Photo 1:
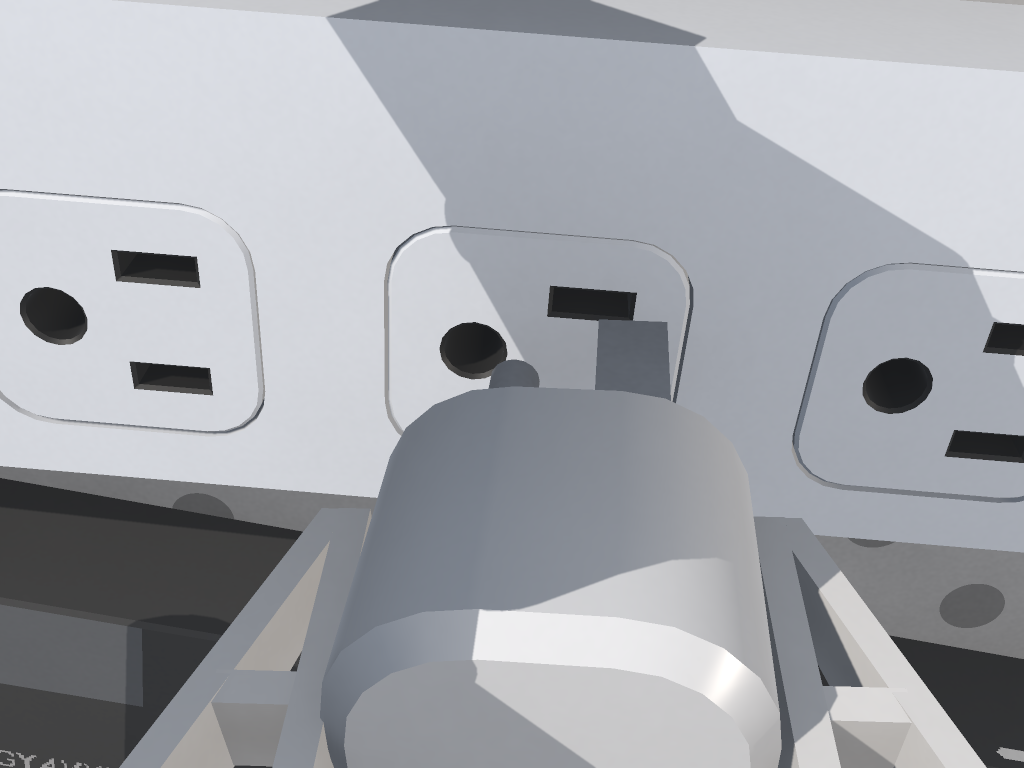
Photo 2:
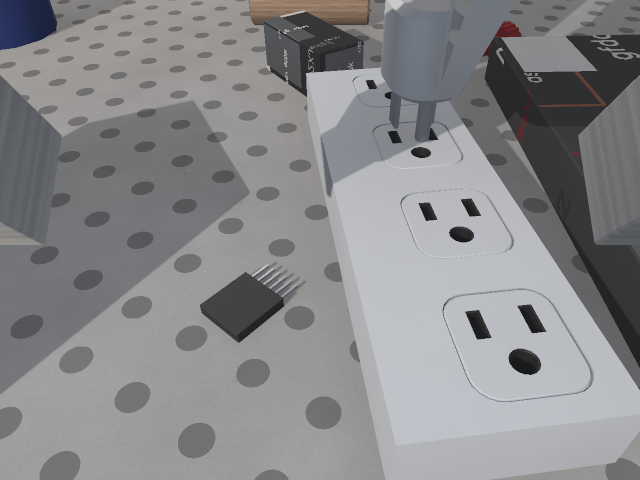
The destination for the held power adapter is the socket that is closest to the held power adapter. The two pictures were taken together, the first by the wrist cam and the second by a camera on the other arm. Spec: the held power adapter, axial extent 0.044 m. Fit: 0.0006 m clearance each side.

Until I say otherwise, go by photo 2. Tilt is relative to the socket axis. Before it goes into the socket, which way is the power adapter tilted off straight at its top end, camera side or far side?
Camera side
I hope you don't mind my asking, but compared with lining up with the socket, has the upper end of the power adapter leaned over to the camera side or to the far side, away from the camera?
Camera side
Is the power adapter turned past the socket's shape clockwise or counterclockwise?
counterclockwise
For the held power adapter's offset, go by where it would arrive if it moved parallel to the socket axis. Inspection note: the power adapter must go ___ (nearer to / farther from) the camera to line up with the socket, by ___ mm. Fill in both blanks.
Nearer to, 4.3 mm
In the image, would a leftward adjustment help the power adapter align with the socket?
No
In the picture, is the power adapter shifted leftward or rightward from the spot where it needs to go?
It's shifted leftward.
